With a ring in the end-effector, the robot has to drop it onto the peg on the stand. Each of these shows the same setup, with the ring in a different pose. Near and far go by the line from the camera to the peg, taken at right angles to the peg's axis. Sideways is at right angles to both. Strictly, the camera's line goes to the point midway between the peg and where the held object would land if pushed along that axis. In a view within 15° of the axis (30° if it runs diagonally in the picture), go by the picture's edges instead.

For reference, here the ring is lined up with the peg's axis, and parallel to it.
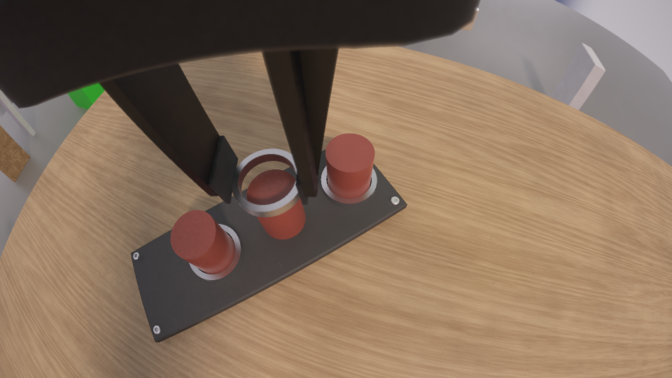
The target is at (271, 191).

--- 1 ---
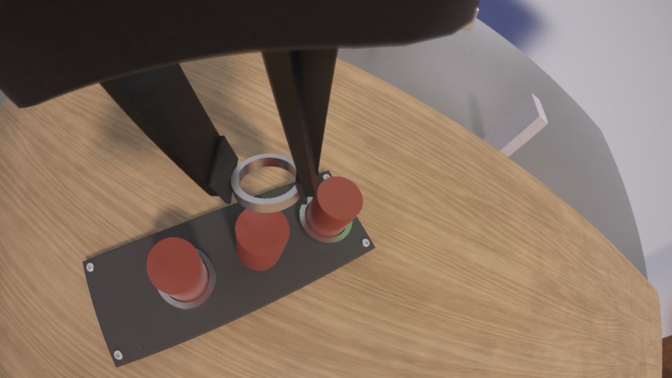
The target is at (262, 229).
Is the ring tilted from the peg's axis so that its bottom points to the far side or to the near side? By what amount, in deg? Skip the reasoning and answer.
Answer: near side, 14.7°

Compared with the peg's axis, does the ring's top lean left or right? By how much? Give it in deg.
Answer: left, 12.8°

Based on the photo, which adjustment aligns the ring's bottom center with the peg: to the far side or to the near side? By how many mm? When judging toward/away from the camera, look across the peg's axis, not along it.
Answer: near side, 17.4 mm

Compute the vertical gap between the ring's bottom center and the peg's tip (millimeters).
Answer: 9.1 mm

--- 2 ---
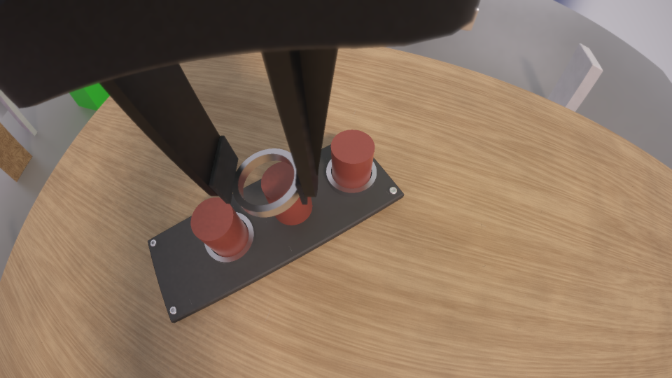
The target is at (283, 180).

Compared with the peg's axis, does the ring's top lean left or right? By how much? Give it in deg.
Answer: left, 6.3°

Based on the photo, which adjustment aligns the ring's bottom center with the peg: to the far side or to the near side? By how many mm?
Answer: far side, 11.6 mm

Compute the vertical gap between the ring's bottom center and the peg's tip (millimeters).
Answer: 18.0 mm

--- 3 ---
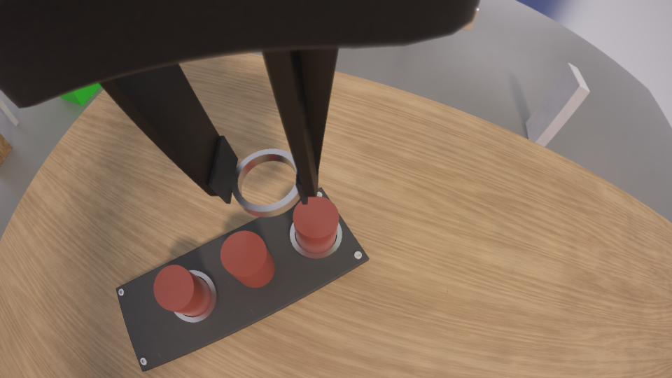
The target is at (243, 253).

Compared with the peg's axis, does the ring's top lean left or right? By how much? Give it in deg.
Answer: left, 4.2°

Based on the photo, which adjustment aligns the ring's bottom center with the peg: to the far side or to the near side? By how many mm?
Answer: near side, 12.4 mm

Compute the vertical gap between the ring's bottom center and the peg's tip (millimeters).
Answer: 29.5 mm

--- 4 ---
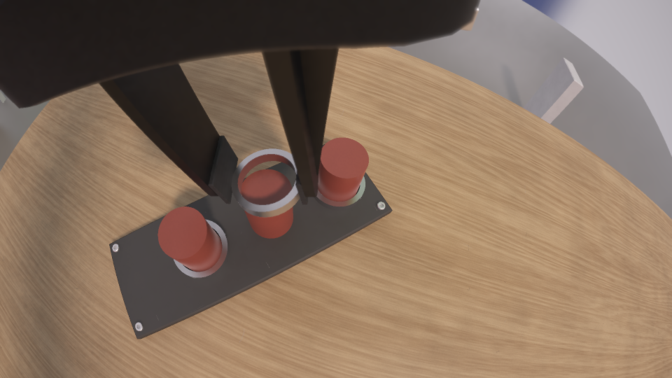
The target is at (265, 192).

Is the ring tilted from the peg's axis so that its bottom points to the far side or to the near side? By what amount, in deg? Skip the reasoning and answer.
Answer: near side, 4.9°

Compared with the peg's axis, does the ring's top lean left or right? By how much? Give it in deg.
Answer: left, 7.2°

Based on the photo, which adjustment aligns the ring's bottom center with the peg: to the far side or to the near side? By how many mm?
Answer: near side, 1.3 mm

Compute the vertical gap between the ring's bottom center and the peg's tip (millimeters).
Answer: 4.2 mm

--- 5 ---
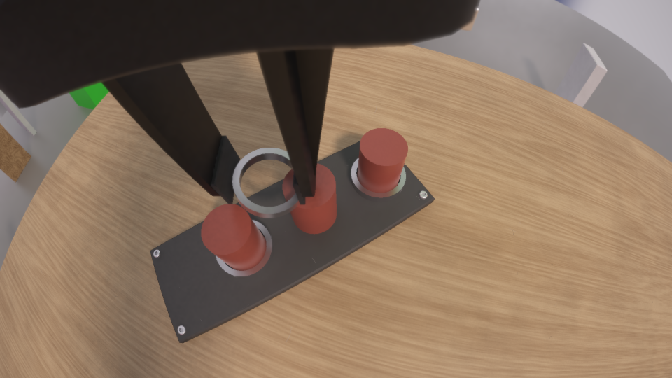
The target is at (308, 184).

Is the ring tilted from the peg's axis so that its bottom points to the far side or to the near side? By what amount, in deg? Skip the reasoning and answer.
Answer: far side, 7.8°

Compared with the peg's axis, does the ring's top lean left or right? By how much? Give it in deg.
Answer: right, 10.1°

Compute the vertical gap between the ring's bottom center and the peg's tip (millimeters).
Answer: 5.0 mm

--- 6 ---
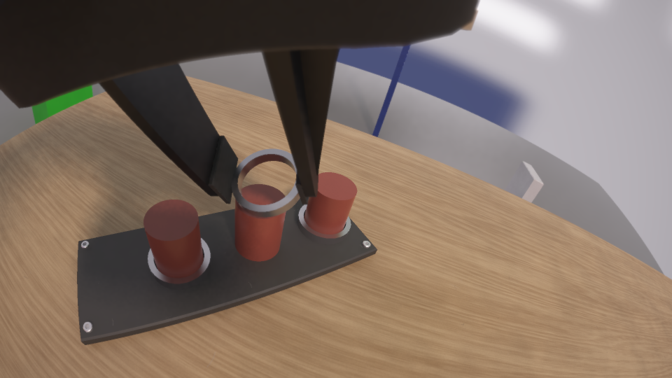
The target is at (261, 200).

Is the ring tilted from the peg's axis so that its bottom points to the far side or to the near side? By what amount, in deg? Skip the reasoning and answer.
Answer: far side, 22.3°

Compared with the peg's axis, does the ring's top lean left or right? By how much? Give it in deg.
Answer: left, 16.9°

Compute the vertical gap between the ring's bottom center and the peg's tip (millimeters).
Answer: 9.8 mm

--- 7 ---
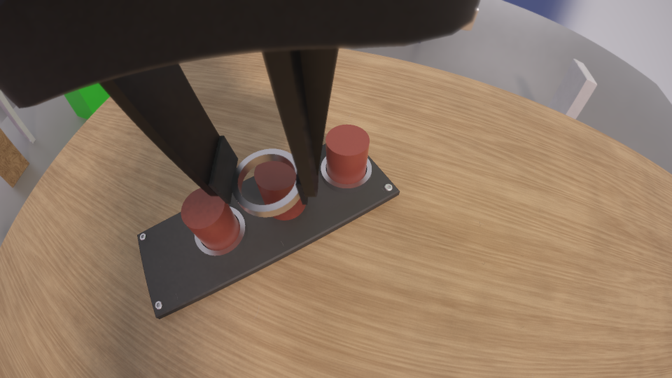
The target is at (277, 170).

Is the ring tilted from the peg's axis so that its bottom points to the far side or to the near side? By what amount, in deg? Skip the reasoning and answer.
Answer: far side, 3.7°

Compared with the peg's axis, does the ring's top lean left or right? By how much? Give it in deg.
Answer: left, 2.4°

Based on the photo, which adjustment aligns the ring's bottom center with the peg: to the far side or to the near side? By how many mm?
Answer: far side, 16.4 mm

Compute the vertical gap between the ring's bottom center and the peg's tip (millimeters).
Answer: 11.9 mm
